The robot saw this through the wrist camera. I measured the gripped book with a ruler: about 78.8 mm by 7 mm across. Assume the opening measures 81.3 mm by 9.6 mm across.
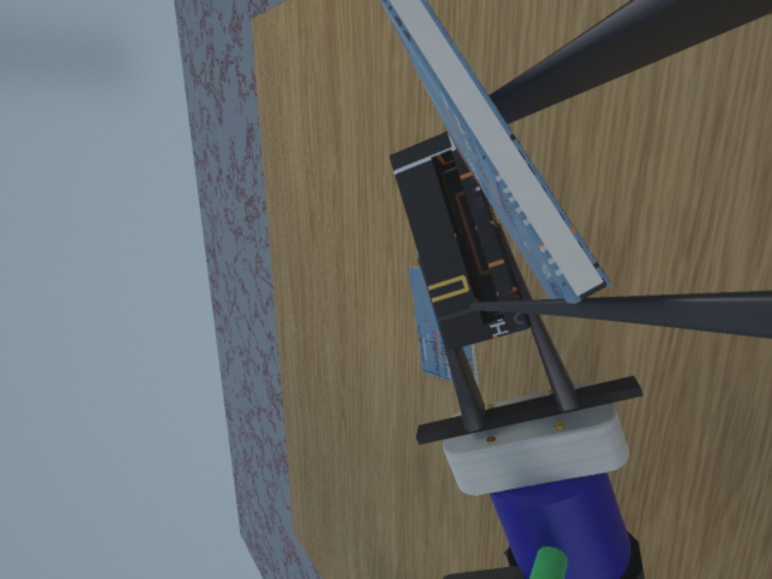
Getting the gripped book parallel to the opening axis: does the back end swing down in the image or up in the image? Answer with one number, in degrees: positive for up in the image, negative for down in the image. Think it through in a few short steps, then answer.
Leading end at (508, 216)
50 mm back along its center line: (501, 190)
If it were straight, that would be at (497, 189)
The difference has a component of 1.5 px down in the image
At about 3.05 px/mm, that's 1.5 / 3.05 = 0.5 mm
Its back end leans asin(0.5 / 50) = 1° that way, so its leading end points up in the image
Answer: +1
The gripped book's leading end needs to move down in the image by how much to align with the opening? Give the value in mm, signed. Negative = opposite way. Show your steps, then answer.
Leading end at (508, 216), opening at (466, 234)
Gap along the axis ≈ 8.2 mm
Pushed straight in, it lands at (509, 219)
Its miss has a component of 13.3 px up in the image
Scale that way ≈ 2.22 px/mm
Offset = 13.3 / 2.22 = 6.0 mm
Answer: +6.0
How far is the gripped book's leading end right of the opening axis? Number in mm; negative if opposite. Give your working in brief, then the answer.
Leading end at (508, 216), opening at (466, 234)
Gap along the axis ≈ 8.2 mm
Pushed straight in, it lands at (509, 219)
Its miss has a component of 43.3 px right
Scale that way ≈ 2.27 px/mm
Offset = 43.3 / 2.27 = 19.1 mm
Answer: +19.1
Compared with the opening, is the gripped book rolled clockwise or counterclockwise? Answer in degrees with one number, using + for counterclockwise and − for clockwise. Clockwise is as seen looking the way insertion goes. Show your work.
Across its leading end, its midline runs from (501, 220) to (515, 211)
Matched to the opening, that would run from (500, 219) to (516, 213)
So it's rolled about 13° counterclockwise
Answer: +13
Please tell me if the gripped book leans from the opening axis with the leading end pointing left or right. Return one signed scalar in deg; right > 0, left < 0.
-1
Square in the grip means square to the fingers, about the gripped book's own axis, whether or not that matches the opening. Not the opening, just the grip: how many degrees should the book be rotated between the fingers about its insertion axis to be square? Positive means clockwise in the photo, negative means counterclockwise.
27°
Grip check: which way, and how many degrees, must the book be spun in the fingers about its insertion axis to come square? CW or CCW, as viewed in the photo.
CW 27°
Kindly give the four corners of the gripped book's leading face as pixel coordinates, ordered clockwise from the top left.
(454, 146), (468, 136), (566, 292), (551, 300)
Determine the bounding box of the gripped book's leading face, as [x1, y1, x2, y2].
[454, 136, 566, 300]
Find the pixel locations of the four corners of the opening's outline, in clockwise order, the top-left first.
(431, 156), (450, 149), (504, 318), (483, 324)
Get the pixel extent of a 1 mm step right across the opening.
2.2
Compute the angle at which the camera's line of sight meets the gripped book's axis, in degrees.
10
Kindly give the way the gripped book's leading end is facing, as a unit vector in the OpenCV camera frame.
[0.30, 0.04, 0.95]
